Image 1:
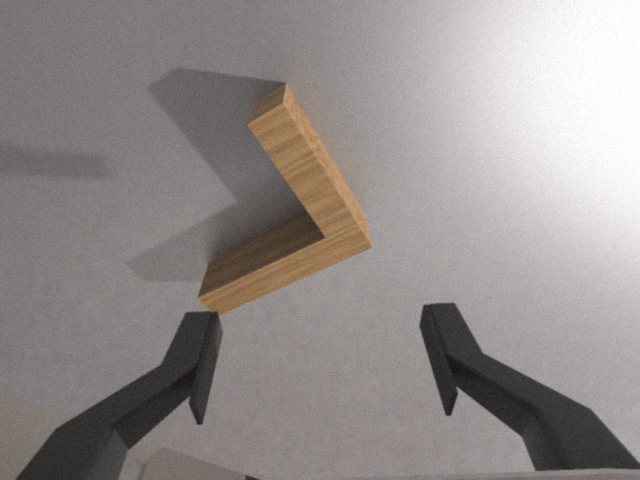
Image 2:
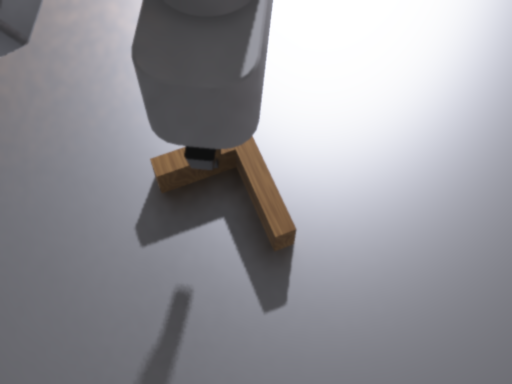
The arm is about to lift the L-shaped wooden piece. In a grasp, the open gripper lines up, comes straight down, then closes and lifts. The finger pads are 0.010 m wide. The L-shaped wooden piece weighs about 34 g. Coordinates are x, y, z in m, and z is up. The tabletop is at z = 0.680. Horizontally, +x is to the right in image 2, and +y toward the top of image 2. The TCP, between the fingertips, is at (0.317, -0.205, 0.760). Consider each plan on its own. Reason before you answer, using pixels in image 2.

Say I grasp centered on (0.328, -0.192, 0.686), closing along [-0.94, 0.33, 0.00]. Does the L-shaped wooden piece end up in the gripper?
Open fingertips: (201, 138) and (281, 163)
Their height above the table: 0.006 m
Way in: clear.
The fingers overlap it by 0.021 m from their tips.
They meet a corner or a slope.
That's too steep for friction to hold.
Answer: No

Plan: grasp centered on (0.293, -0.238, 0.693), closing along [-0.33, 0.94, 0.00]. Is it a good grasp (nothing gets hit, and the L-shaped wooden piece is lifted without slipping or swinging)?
Open fingertips: (175, 166) and (201, 243)
Their height above the table: 0.013 m
Way in: a finger hits the L-shaped wooden piece at (167, 159).
Answer: No.
